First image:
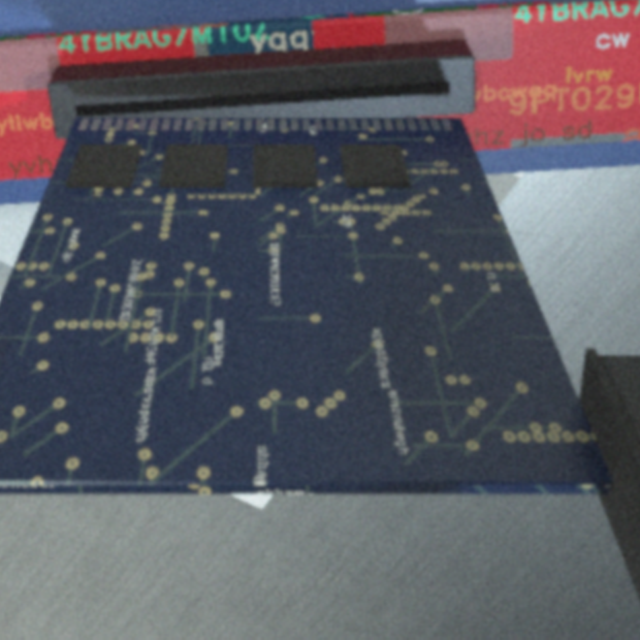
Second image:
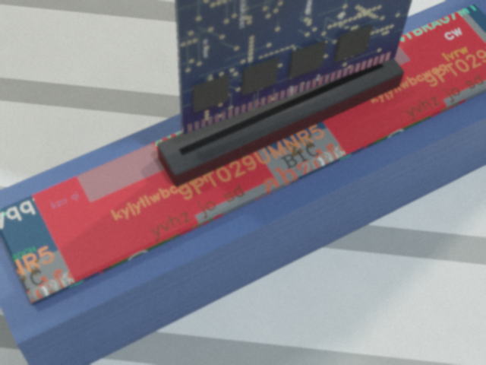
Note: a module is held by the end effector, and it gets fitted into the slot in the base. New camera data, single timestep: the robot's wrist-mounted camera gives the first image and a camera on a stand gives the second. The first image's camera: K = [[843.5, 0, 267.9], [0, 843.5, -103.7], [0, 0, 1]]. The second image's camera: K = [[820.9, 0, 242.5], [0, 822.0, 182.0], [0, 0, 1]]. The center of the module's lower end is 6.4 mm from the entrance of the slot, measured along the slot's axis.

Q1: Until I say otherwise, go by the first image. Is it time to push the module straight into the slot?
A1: Not yet. Twist the module 4° anticlockwise, as seen from its back end. Move the module 1.1 mm to the left and 0.7 mm nearer to the camera. Then push it straight in.
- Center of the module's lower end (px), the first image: (268, 121)
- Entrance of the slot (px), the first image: (262, 99)
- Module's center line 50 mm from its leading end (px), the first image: (268, 349)
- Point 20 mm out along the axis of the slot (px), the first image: (261, 163)
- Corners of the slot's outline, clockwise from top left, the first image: (77, 105), (447, 81), (447, 93), (79, 116)
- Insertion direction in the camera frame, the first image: [0.00, -0.28, 0.96]
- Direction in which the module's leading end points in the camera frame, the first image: [0.00, -0.28, 0.96]
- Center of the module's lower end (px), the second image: (291, 93)
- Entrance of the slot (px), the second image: (285, 106)
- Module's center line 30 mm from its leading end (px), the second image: (302, 20)
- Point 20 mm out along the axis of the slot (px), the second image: (291, 61)
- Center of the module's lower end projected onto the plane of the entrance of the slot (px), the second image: (289, 106)
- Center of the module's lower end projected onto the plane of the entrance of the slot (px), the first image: (268, 102)
